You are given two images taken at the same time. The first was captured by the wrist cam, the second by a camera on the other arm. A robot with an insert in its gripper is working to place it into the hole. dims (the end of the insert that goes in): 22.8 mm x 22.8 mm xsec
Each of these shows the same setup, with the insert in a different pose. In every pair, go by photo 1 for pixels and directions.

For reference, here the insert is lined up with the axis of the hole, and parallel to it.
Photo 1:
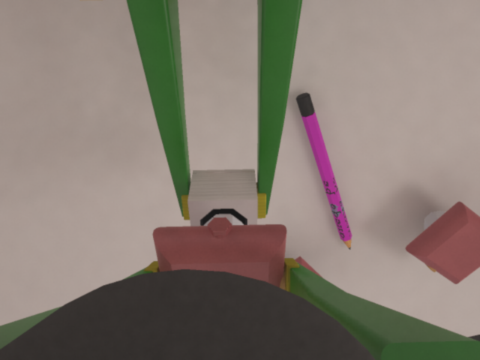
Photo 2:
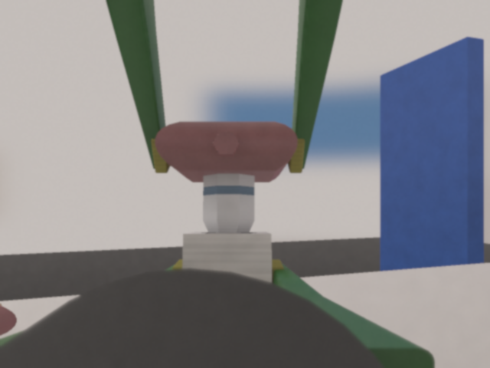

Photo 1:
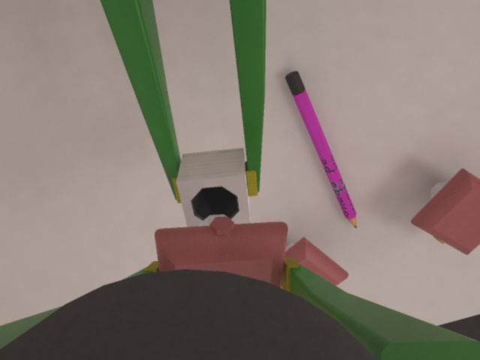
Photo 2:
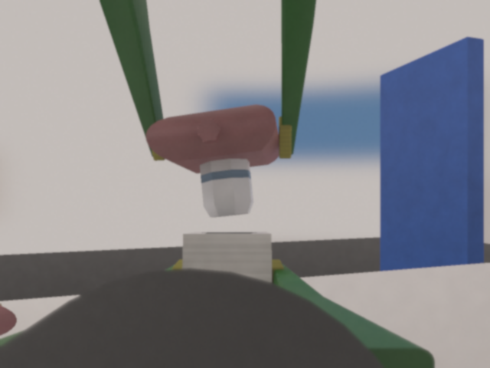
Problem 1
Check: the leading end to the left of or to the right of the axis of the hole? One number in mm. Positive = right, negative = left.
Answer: 1.5
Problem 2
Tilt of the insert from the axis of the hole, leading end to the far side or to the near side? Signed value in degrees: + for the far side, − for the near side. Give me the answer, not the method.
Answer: 1.2
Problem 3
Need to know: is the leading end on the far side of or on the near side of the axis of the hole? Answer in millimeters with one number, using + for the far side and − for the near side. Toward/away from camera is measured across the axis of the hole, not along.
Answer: 8.6
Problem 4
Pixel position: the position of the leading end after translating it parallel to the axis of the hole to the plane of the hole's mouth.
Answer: (217, 218)
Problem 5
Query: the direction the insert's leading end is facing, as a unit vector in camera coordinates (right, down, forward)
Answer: [-0.12, -0.54, 0.83]
